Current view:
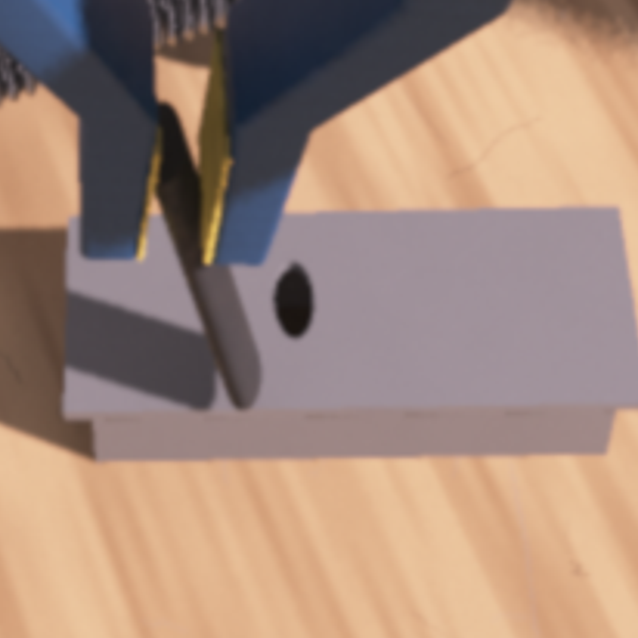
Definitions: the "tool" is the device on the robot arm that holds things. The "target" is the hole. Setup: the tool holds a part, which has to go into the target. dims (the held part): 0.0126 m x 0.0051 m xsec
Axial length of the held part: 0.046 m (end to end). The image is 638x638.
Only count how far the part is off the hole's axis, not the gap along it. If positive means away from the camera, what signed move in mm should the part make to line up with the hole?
+14.3 mm
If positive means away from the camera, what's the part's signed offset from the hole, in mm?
-14.3 mm
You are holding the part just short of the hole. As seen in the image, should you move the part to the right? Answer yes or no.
Yes
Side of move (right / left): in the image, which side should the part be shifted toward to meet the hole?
Right
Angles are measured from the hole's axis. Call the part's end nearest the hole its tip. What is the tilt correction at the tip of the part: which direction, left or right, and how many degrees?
Left, 11°
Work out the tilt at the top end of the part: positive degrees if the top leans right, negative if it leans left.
-11°
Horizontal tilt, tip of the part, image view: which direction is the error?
Right
